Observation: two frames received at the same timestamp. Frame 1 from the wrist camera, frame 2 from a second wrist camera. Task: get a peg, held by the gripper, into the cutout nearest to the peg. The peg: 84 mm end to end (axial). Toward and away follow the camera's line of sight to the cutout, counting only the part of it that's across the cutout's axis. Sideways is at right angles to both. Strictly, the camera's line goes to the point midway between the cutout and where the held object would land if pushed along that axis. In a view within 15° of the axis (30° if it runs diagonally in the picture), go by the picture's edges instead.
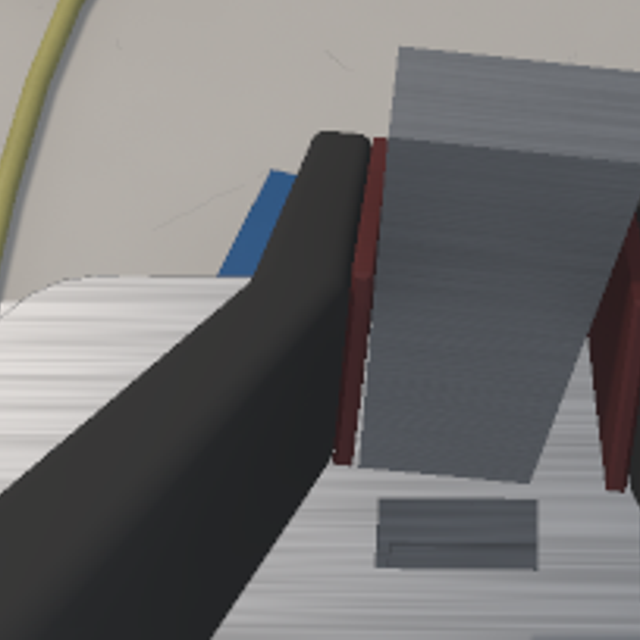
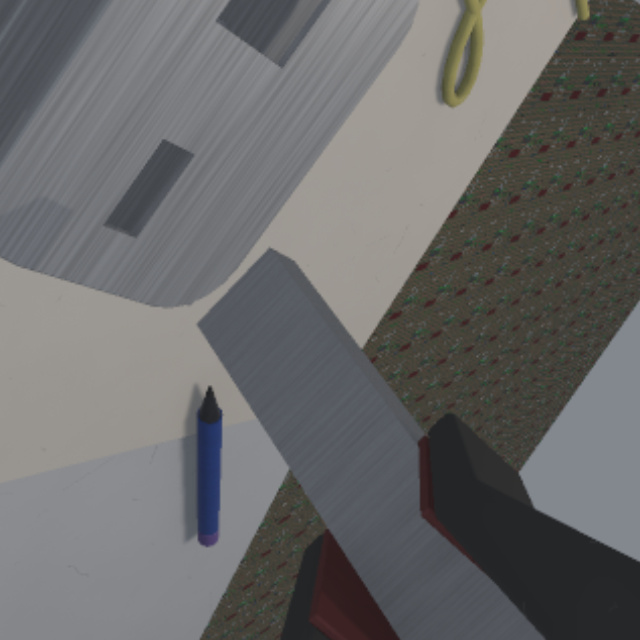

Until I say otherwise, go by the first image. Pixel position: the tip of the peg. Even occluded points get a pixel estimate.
(447, 442)

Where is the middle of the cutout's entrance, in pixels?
(457, 533)

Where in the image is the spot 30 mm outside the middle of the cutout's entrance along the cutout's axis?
(447, 454)

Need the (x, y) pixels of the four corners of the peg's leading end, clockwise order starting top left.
(365, 400), (533, 417), (529, 484), (358, 467)

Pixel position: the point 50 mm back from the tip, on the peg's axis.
(484, 277)

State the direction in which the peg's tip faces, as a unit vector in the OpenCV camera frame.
[-0.09, 0.56, 0.82]

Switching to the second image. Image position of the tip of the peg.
(245, 292)

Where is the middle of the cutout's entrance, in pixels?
(149, 189)

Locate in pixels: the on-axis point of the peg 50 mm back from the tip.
(391, 500)

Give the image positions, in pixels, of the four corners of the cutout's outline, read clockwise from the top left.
(163, 138), (195, 154), (136, 238), (102, 225)

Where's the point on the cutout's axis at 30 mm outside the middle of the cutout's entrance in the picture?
(232, 276)

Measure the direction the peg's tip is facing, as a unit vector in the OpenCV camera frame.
[-0.54, -0.67, 0.50]

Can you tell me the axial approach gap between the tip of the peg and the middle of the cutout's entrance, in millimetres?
35.0 mm

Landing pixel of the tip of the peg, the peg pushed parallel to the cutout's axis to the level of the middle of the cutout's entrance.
(147, 190)

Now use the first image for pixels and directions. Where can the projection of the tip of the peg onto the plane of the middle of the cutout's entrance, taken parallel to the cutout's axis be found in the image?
(458, 536)

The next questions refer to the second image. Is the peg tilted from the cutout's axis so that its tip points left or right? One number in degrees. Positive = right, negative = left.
7

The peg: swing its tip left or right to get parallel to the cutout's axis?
left

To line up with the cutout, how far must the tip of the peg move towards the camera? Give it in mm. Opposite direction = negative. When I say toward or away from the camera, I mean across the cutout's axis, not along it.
-0.3

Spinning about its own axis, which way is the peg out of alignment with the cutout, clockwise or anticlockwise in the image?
It's out clockwise.

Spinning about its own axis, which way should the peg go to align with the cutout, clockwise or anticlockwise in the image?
It should go anticlockwise.

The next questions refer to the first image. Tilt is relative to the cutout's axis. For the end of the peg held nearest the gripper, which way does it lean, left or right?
right
